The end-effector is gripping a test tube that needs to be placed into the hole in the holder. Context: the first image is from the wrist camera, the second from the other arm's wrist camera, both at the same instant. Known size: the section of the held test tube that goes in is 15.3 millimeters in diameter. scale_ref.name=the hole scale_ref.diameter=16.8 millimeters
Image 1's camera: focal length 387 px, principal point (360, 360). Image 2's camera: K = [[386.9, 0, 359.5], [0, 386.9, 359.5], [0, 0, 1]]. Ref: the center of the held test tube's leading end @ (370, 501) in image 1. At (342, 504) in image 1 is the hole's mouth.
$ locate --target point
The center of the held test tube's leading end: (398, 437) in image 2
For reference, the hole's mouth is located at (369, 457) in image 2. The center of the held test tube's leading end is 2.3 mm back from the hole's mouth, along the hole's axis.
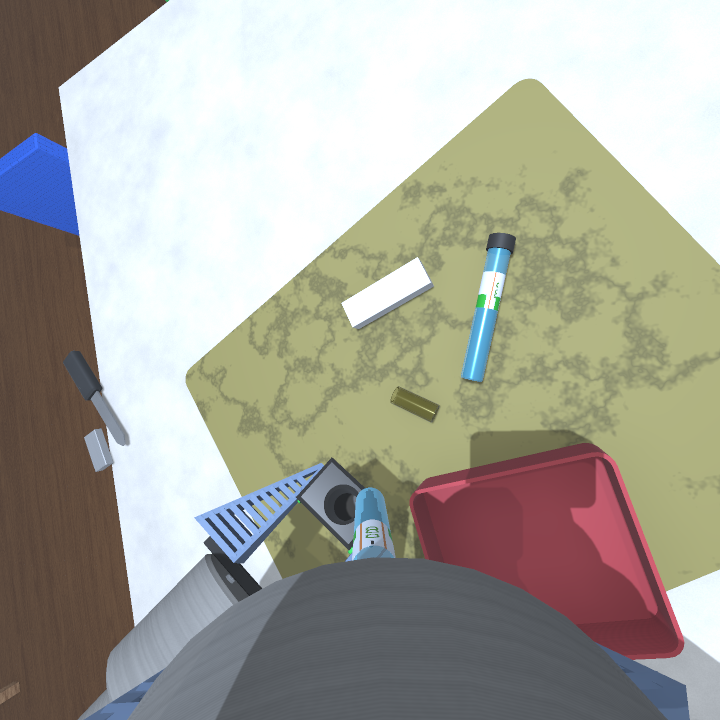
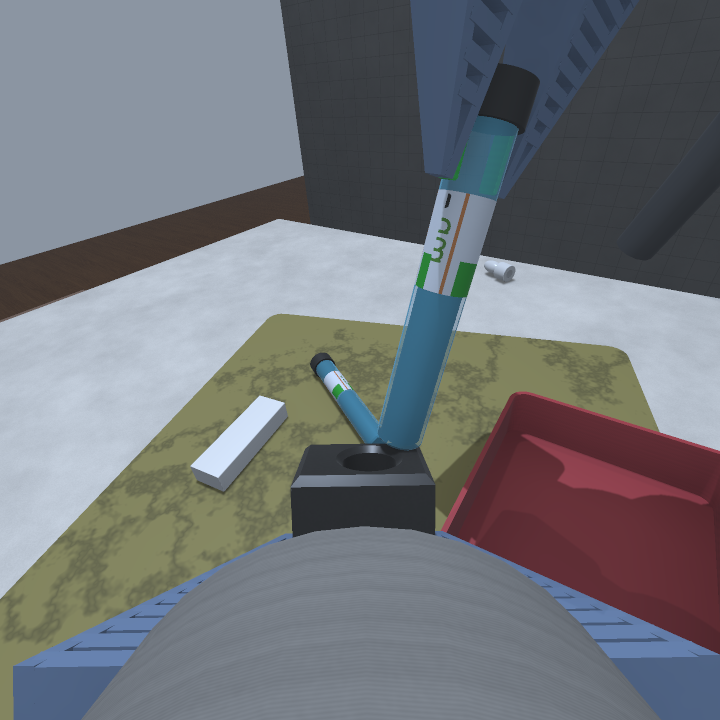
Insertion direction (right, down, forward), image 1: [0.02, 0.38, 0.92]
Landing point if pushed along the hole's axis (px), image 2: (398, 444)
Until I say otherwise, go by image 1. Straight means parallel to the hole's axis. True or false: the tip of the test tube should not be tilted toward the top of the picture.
True
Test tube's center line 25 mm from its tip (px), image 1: (371, 517)
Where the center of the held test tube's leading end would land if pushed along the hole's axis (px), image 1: (370, 501)
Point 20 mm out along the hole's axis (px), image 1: (340, 502)
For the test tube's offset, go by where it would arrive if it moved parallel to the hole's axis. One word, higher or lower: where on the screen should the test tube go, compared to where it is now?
lower
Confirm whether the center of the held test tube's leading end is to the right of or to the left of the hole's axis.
Right
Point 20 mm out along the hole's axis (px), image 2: (368, 393)
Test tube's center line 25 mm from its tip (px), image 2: (417, 370)
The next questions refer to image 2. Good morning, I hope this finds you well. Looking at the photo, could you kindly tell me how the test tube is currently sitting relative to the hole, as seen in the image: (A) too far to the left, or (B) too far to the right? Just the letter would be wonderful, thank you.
B
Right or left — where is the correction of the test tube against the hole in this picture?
Left
